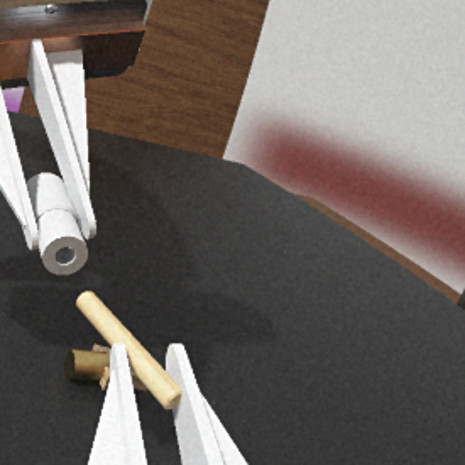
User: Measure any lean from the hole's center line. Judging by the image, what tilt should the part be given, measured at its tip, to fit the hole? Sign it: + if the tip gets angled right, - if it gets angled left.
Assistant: 16°
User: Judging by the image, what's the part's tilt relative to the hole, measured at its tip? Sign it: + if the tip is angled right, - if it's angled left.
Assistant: -16°
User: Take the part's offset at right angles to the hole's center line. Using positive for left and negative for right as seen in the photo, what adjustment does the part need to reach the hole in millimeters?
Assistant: +1.3 mm
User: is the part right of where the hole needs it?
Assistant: yes
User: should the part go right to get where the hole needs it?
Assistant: no
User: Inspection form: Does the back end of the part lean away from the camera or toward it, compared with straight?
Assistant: The back end leans 7° away from the camera.
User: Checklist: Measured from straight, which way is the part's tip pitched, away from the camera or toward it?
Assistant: The tip is pitched 7° toward the camera.
